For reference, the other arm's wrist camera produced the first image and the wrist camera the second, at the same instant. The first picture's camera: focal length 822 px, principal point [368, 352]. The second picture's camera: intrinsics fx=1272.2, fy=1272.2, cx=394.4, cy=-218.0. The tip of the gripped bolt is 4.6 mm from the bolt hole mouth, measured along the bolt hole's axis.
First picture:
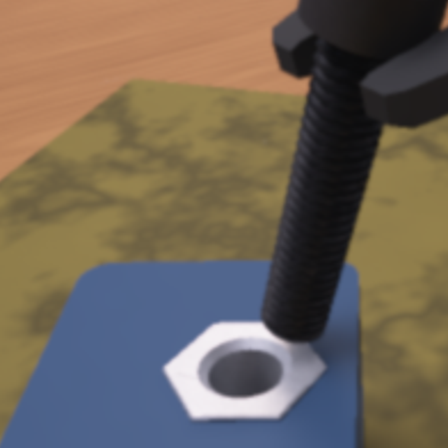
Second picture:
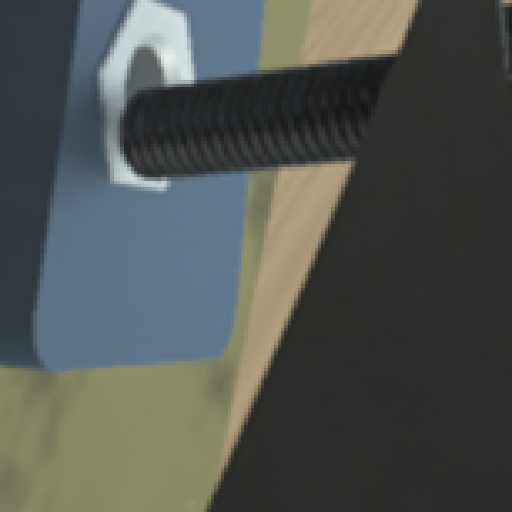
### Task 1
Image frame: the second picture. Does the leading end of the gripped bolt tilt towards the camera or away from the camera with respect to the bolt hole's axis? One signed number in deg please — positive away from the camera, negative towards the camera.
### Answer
15

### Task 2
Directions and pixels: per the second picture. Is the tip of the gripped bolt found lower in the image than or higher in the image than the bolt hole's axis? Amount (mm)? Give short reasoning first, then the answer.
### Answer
Leading end at [148, 134], bolt hole at [153, 92]
Gap along the axis ≈ 4.6 mm
Pushed straight in, it lands at [117, 133]
Its miss has a component of 41.7 px down in the image
Scale that way ≈ 7.72 px/mm
Offset = 41.7 / 7.72 = 5.4 mm
Answer: Lower, 5.4 mm

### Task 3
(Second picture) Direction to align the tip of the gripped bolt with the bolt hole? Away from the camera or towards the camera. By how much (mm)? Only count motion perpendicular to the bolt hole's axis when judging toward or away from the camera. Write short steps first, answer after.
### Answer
The second picture: leading end at [148, 134], bolt hole at [153, 92]
The first picture: leading end at [293, 321], bolt hole at [244, 366]
Let g be the gap along the axis, d the offset away from the second picture's camera, and s the offset downward in the second picture
s ≈ 5.4 mm
In the second picture it looks -0.3 mm out along the axis: 0.88 g + 0.48 d - 0.01 s = -0.3
In the first picture it looks 9.5 mm across the axis (right is positive): -1.0 d + 0.1 s = 9.5
Solving: g = 4.6 mm, d = -9.0 mm
Answer: Away, 9.0 mm
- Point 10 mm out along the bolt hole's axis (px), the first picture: [237, 320]
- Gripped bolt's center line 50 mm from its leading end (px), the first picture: [360, 53]
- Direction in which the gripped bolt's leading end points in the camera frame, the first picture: [-0.24, 0.69, 0.68]
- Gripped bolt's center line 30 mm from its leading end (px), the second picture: [338, 111]
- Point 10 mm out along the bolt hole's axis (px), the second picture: [219, 93]
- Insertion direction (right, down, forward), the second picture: [-0.95, 0.06, 0.30]
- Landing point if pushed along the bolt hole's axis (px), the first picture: [295, 341]

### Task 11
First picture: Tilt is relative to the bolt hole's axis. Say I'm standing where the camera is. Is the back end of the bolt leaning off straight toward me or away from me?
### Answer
Toward

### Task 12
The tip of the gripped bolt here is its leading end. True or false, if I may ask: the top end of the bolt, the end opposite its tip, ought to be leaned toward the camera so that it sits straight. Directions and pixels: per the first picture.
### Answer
False

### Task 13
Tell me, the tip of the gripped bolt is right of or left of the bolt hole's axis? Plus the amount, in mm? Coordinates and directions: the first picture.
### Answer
Right, 9.3 mm
